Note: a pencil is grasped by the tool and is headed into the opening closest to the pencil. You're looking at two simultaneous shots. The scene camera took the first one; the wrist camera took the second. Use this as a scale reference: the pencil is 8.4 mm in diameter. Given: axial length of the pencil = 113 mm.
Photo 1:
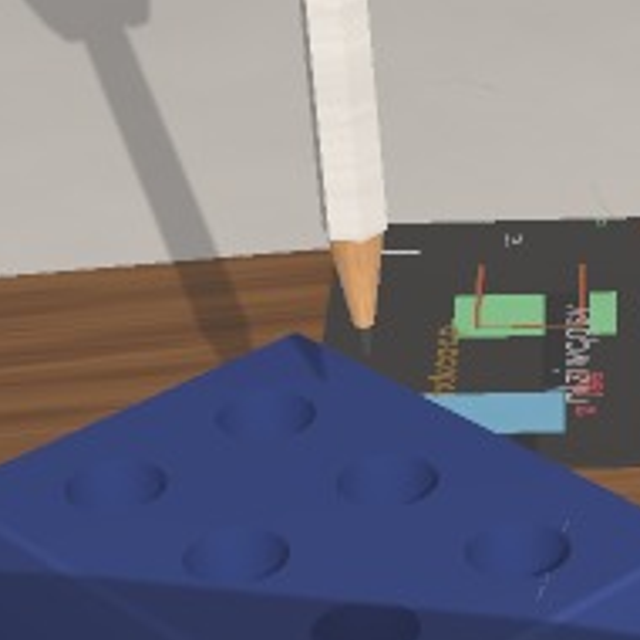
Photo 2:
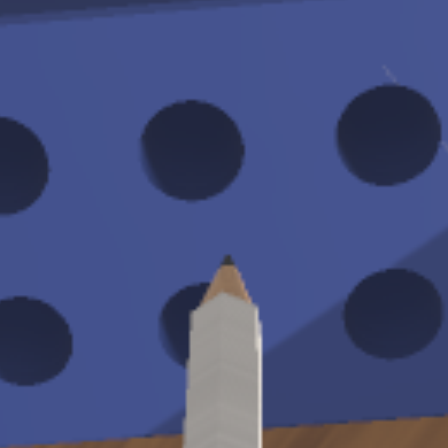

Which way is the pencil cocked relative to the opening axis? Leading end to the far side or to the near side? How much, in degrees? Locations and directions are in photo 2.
1° to the near side
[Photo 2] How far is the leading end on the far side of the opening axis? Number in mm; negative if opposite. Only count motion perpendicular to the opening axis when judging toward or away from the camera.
4.8
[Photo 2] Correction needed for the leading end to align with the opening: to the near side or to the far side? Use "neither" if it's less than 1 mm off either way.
Near side
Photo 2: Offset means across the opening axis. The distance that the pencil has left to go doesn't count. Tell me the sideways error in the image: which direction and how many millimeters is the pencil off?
Right, 4.5 mm
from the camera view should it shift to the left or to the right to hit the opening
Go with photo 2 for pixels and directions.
to the left
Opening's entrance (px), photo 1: (387, 480)
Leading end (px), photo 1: (366, 354)
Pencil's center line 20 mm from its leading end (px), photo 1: (353, 210)
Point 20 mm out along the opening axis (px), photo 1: (378, 345)
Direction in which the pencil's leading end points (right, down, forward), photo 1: [0.03, 0.88, 0.47]
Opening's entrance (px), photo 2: (191, 151)
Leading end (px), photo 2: (228, 258)
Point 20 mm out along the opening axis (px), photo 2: (190, 213)
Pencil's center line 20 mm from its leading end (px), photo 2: (226, 335)
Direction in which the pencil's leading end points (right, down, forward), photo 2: [0.02, -0.56, 0.83]
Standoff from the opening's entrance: 22.3 mm
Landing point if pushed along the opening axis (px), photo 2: (226, 187)
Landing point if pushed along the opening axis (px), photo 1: (377, 506)
